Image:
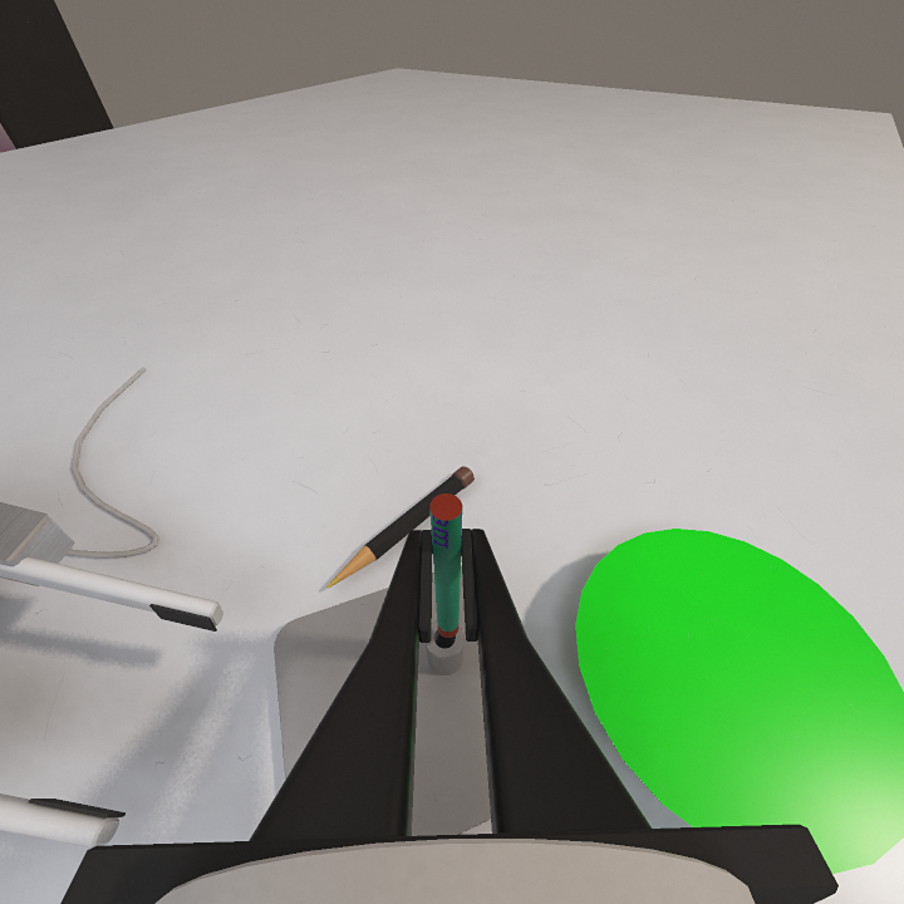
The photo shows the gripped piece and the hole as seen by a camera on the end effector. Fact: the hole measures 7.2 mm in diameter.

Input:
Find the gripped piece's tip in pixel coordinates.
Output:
[448, 626]
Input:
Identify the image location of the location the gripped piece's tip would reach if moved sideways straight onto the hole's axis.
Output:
[444, 627]
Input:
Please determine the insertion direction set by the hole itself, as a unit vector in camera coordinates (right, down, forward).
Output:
[0.00, 0.68, 0.74]
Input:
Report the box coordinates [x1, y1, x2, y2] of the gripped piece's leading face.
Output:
[437, 616, 458, 637]
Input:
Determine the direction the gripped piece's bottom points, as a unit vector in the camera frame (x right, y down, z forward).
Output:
[0.00, 0.68, 0.74]
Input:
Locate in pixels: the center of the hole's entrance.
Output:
[444, 637]
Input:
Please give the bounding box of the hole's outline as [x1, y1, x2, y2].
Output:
[434, 626, 455, 648]
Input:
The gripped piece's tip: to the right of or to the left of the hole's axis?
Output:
Right
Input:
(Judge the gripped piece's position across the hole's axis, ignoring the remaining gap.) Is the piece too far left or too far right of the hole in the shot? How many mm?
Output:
Right, 1.2 mm
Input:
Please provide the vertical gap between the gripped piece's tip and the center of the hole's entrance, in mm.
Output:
9.1
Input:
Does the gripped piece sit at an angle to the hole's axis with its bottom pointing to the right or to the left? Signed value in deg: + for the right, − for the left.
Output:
0
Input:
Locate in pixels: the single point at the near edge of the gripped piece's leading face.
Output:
[448, 637]
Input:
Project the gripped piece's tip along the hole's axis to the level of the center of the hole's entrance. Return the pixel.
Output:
[448, 637]
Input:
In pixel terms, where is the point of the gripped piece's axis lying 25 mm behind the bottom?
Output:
[447, 592]
